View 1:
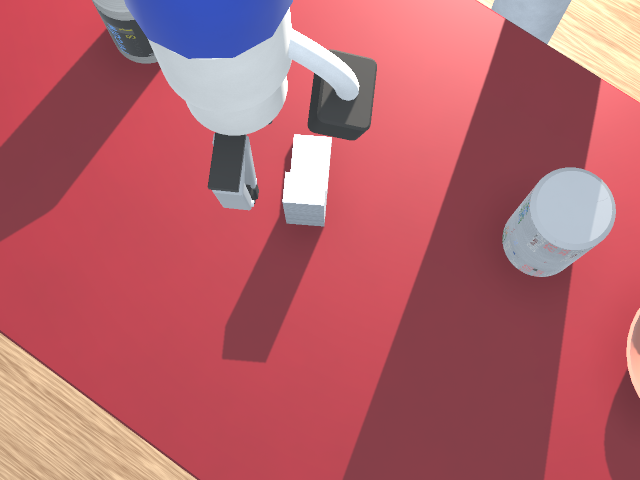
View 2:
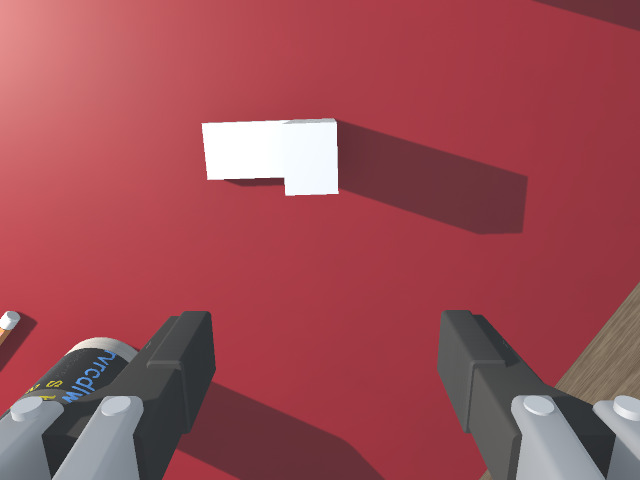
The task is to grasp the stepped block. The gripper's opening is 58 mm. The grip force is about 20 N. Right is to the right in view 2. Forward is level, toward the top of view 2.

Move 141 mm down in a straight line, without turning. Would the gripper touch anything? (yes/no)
no
